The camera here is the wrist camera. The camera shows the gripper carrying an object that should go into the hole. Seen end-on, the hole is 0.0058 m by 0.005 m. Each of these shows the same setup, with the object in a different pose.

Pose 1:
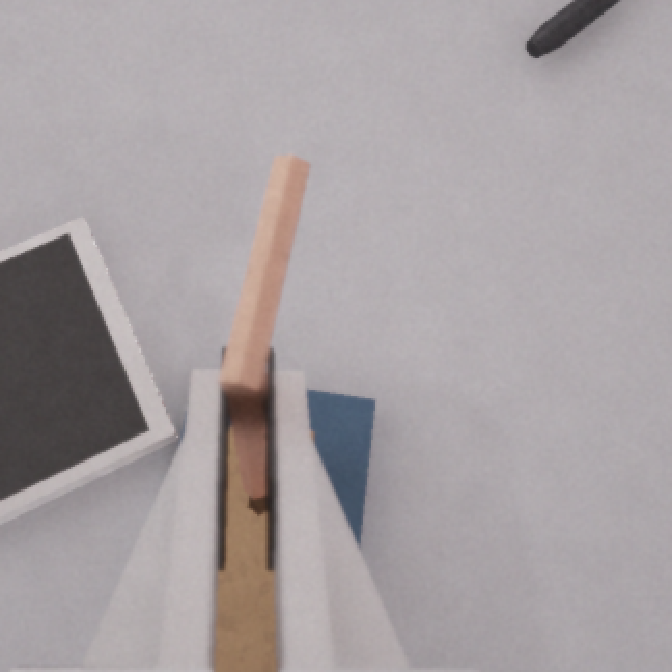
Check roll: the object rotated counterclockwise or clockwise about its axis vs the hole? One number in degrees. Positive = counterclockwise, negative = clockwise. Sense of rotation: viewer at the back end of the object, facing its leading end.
-3
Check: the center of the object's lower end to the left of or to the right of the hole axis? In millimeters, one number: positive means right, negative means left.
0.1
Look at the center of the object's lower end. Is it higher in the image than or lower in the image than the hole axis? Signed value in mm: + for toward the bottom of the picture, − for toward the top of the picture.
0.0
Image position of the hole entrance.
[260, 500]
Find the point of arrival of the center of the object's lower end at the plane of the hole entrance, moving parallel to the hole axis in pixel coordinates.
[261, 500]
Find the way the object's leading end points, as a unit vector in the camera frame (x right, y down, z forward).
[0.02, 0.45, 0.89]
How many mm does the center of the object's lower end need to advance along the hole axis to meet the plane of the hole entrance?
Can't tell exactly when looking along the axis: roughly 7 to 27 mm. A look from the side would help.

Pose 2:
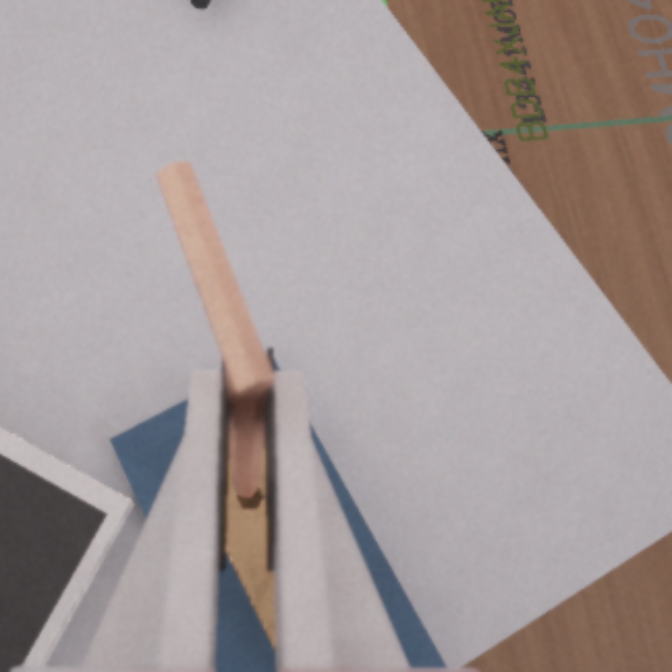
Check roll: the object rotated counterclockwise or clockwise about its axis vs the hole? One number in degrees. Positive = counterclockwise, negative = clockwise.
-8
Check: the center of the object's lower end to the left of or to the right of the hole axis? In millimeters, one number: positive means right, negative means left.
-1.1
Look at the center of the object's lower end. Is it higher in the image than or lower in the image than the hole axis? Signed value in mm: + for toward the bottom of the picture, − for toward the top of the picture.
1.2
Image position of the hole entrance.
[250, 496]
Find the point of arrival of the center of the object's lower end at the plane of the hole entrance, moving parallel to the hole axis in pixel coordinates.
[245, 502]
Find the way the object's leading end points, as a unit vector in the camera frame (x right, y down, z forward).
[-0.01, 0.45, 0.89]
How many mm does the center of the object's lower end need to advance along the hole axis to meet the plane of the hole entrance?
Can't tell exactly when looking along the axis: roughly 11 to 32 mm. A look from the side would help.

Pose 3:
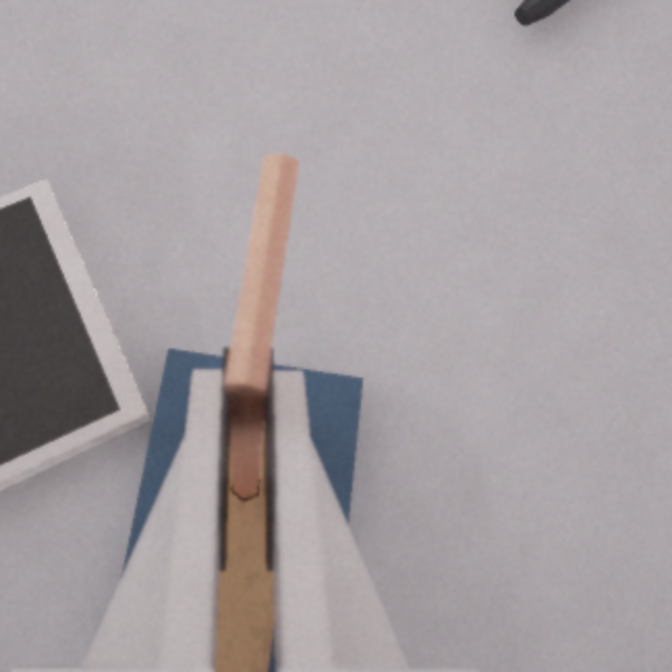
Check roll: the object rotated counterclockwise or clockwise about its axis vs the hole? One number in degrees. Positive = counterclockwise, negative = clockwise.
0
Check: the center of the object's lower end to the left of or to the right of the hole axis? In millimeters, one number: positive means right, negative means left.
0.0
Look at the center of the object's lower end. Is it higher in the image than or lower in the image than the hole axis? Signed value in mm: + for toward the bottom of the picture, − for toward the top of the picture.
0.0
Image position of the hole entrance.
[245, 485]
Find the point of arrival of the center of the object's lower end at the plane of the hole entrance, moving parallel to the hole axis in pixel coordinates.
[245, 485]
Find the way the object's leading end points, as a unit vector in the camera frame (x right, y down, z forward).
[-0.01, 0.45, 0.89]
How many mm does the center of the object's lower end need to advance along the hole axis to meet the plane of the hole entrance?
Can't tell exactly when looking along the axis: roughly 0 to 10 mm. A look from the side would help.

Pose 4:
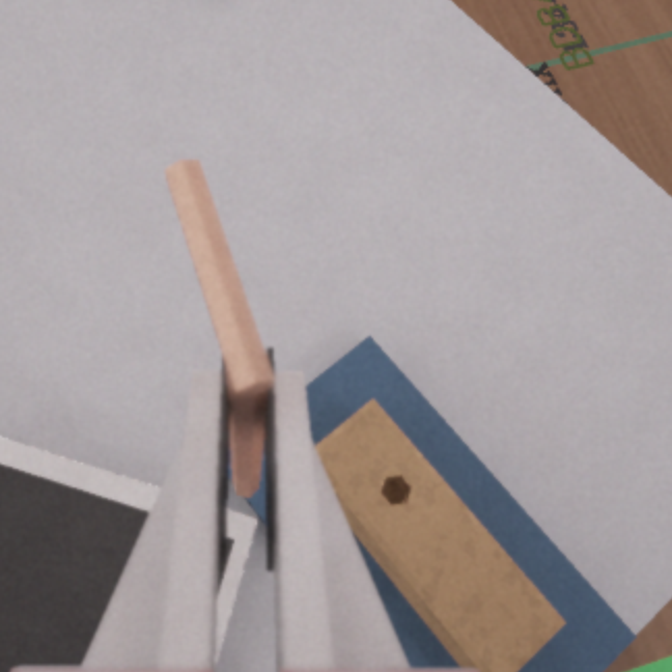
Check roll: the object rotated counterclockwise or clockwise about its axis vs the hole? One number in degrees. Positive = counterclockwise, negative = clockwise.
-20
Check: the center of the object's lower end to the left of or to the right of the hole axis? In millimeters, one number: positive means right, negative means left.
-28.4
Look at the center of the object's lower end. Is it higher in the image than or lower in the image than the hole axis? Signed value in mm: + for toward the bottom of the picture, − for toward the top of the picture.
-0.6
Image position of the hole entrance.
[396, 489]
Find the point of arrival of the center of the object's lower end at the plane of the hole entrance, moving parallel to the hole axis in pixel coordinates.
[245, 486]
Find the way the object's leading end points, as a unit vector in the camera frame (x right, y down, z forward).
[-0.01, 0.45, 0.89]
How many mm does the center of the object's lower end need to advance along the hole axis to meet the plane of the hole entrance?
Can't tell exactly when looking along the axis: roughly 0 to 12 mm. A look from the side would help.

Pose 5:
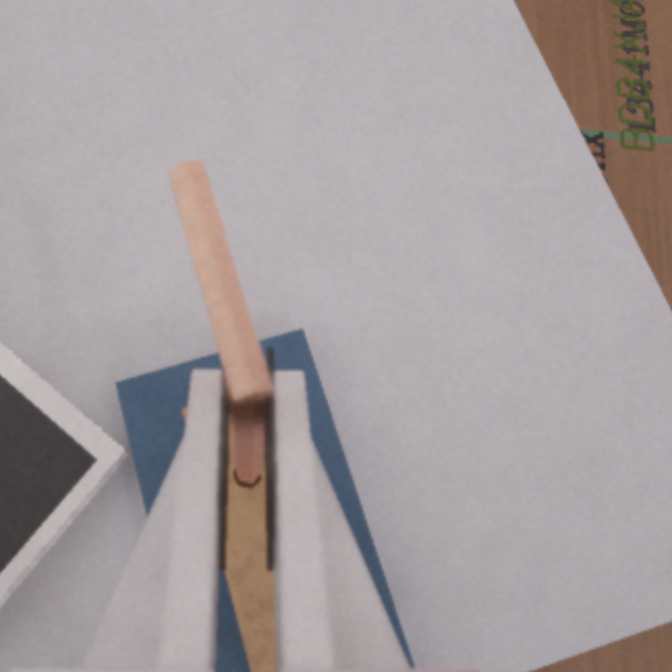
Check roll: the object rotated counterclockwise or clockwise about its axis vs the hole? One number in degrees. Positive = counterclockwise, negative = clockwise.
0
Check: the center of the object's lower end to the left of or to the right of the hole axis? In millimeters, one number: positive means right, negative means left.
0.2
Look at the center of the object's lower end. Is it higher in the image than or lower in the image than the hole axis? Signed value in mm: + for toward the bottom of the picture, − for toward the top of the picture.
-0.2
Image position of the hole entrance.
[247, 473]
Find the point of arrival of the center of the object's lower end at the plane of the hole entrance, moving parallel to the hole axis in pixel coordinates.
[248, 472]
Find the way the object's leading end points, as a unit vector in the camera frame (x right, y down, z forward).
[-0.01, 0.41, 0.91]
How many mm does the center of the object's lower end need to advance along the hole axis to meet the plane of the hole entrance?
Can't tell exactly when looking along the axis: roughly 0 to 14 mm. A look from the side would help.

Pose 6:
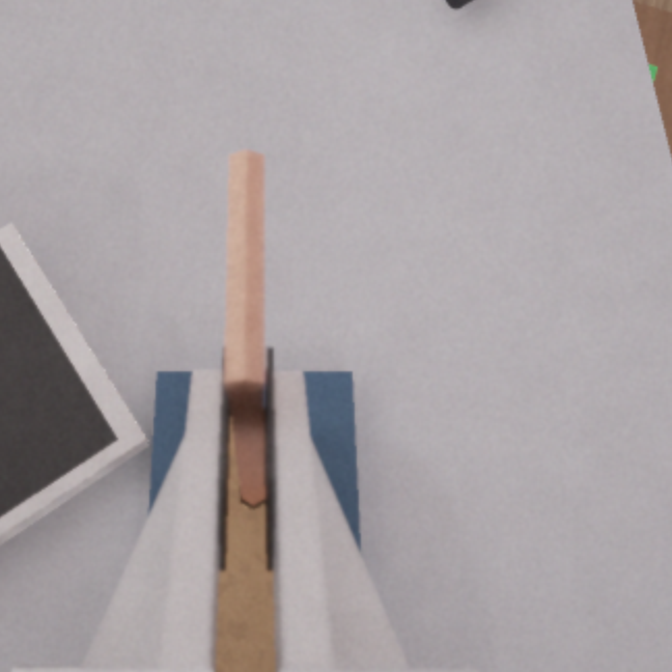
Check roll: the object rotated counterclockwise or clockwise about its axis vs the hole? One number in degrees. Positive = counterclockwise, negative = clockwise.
0
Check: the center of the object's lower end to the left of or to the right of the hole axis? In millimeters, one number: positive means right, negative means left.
0.0
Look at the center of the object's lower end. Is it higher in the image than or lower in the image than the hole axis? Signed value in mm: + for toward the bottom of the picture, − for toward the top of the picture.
0.0
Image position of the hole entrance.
[253, 493]
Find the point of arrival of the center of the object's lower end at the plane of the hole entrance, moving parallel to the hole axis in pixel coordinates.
[253, 493]
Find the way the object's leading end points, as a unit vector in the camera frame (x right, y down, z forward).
[0.01, 0.47, 0.88]
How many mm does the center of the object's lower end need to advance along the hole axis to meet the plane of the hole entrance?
Can't tell exactly when looking along the axis: roughly 0 to 12 mm. A look from the side would help.

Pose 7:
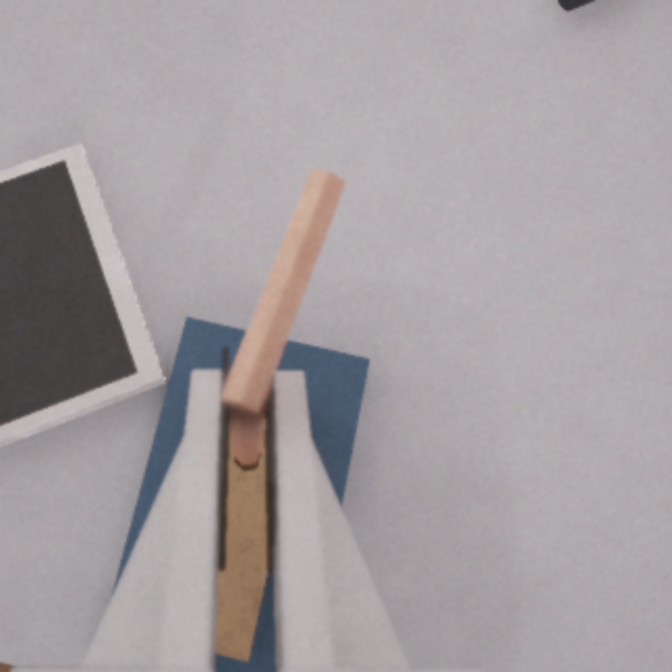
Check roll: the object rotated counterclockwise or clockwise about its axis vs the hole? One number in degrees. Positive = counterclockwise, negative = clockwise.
-8
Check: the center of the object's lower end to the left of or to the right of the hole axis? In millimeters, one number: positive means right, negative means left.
0.1
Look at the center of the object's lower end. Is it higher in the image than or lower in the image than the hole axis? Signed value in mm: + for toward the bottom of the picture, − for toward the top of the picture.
0.0
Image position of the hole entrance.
[247, 457]
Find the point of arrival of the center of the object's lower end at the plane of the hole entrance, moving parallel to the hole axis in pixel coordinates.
[248, 457]
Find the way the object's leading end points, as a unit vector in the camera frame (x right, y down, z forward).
[-0.01, 0.36, 0.93]
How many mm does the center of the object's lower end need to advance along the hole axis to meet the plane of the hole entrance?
Can't tell exactly when looking along the axis: roughly 1 to 21 mm. A look from the side would help.

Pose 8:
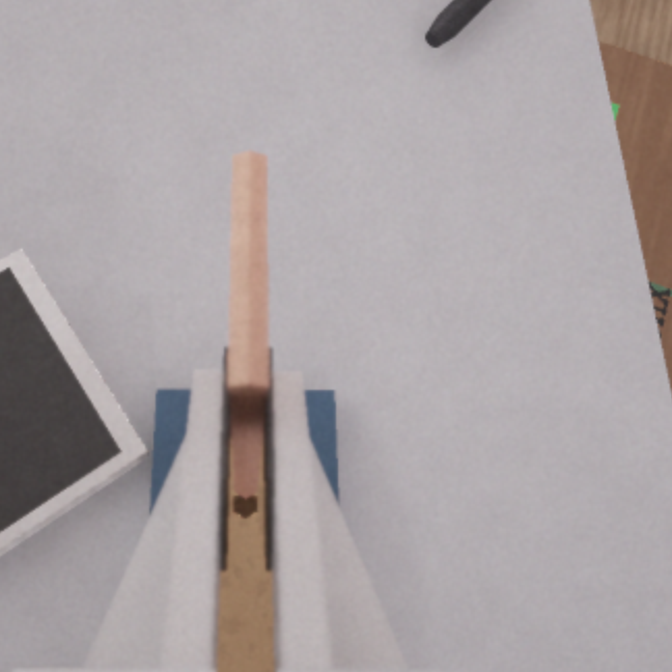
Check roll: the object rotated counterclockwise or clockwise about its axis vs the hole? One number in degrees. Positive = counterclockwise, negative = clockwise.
0
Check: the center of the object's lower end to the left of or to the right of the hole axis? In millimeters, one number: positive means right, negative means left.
0.0
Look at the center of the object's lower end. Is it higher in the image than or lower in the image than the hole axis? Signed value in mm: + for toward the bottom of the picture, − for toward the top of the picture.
0.0
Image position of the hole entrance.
[245, 504]
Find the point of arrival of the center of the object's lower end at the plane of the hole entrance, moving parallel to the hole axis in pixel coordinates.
[245, 504]
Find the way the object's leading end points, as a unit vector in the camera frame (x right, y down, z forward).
[-0.01, 0.45, 0.89]
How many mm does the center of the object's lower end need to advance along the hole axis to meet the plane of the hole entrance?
Can't tell exactly when looking along the axis: roughly 14 to 35 mm. A look from the side would help.
